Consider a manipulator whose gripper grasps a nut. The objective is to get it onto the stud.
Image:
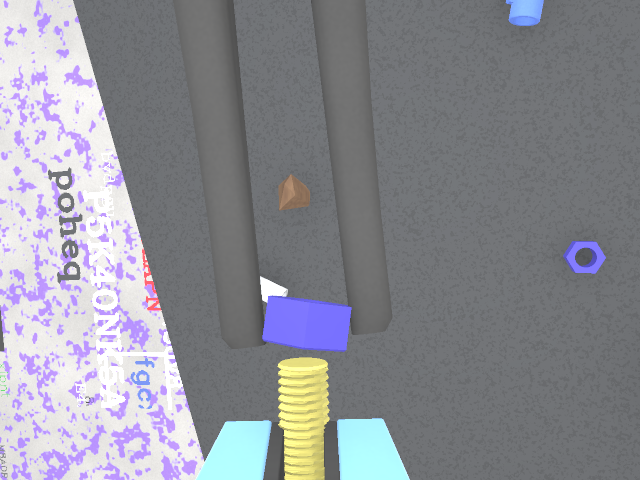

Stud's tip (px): (302, 362)
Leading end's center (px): (304, 343)
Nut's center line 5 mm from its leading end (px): (308, 312)
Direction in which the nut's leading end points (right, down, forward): [-0.13, 0.99, -0.09]
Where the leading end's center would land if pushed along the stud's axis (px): (304, 359)
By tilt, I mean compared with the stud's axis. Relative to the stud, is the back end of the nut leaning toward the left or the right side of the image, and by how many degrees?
Toward the right side, 9 degrees
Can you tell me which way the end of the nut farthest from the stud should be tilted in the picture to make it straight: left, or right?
Left
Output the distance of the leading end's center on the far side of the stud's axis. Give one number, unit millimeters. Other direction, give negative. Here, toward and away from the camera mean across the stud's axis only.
2.0
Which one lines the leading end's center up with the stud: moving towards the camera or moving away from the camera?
Towards
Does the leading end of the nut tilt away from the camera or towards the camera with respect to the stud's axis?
Towards
